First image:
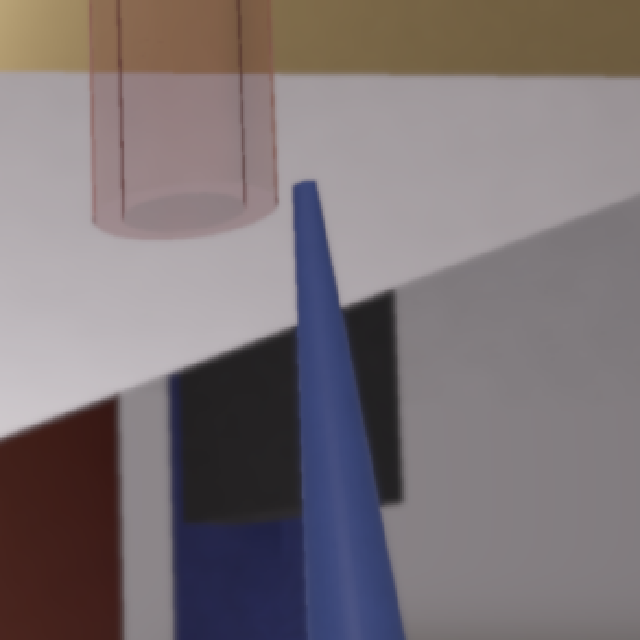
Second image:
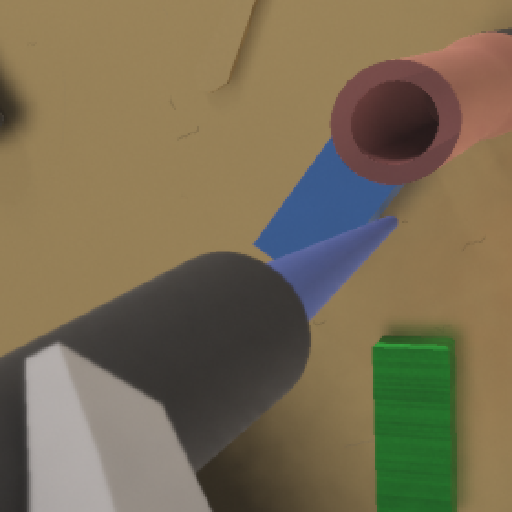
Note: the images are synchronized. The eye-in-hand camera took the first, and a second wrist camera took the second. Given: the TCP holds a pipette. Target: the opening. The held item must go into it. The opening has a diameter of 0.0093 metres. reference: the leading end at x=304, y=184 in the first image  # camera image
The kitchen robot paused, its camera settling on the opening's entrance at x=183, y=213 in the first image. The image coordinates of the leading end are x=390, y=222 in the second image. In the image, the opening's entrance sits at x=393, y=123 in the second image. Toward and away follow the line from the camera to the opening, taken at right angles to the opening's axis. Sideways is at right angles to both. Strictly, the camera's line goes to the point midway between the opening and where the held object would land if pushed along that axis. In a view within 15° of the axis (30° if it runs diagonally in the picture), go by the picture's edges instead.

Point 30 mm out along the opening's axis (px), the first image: x=193, y=595
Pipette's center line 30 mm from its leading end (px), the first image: x=352, y=608
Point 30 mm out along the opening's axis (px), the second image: x=326, y=150
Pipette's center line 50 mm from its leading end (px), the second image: x=218, y=339
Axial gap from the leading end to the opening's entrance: 1.2 mm
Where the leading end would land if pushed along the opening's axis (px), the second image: x=392, y=220
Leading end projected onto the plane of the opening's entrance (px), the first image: x=303, y=168
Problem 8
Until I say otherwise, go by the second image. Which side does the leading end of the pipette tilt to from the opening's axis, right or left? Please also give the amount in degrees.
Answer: Right, 3.6 degrees
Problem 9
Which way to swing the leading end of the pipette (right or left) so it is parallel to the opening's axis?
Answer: Left
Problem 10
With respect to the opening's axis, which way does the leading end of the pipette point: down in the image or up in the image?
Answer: Up
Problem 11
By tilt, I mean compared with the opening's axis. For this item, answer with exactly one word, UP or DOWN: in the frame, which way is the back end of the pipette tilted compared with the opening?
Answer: DOWN
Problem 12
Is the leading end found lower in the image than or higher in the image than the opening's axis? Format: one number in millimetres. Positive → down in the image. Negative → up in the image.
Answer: 11.0
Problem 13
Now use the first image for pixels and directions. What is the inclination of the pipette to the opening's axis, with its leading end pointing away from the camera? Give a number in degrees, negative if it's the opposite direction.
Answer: -1.7
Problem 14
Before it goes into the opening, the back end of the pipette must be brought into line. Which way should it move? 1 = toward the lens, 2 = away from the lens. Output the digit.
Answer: 1
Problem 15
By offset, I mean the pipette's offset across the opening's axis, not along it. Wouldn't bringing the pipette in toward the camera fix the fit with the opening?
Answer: No
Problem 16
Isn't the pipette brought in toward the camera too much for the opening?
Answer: Yes
